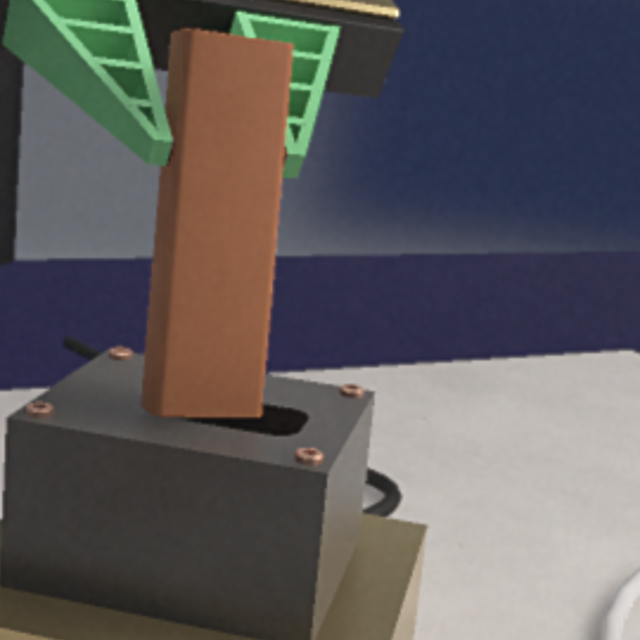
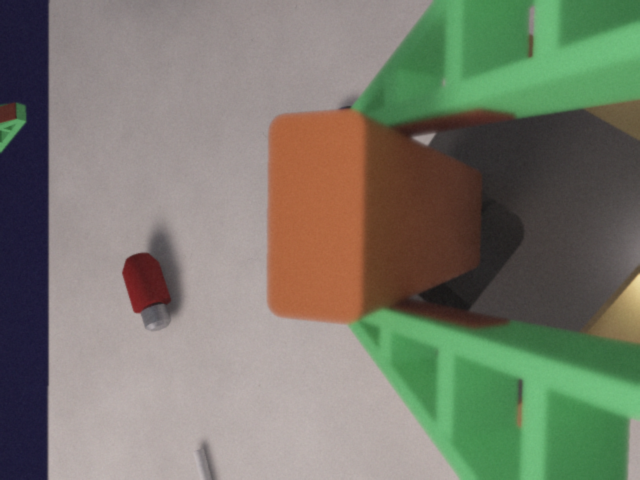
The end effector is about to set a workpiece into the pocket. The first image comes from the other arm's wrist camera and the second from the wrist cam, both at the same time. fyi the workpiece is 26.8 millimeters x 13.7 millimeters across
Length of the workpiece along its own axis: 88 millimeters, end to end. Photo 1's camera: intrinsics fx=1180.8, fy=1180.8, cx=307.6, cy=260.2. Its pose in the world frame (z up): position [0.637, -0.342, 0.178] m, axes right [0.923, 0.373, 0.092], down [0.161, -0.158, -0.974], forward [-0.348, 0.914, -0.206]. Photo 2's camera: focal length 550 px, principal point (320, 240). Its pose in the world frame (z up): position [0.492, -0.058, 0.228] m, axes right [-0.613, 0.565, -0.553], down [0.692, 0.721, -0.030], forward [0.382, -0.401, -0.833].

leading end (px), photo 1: (201, 411)
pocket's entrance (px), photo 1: (236, 413)
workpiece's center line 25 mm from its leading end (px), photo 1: (209, 306)
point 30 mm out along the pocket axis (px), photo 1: (246, 293)
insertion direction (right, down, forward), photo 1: [-0.09, 0.97, 0.21]
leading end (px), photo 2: (455, 219)
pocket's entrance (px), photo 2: (462, 255)
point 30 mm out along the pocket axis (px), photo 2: (418, 254)
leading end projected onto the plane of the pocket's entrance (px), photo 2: (457, 219)
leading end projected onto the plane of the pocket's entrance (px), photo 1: (200, 418)
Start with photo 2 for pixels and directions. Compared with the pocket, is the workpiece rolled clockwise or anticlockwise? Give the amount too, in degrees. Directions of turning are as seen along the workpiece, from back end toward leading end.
35° anticlockwise
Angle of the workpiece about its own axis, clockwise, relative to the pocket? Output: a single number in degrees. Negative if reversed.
-35
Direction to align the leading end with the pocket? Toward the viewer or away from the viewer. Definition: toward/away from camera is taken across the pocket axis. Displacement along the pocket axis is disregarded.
toward
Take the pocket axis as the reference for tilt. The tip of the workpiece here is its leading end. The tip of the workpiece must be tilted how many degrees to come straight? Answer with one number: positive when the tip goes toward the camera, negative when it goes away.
+8°
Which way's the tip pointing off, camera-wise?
Away from the camera.
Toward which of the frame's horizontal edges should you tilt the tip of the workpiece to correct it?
Toward the bottom edge
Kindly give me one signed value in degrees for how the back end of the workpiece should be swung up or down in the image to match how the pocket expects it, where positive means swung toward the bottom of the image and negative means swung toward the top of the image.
-3°
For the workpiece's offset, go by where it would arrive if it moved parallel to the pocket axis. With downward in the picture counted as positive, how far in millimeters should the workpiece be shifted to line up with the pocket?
+9.5 mm
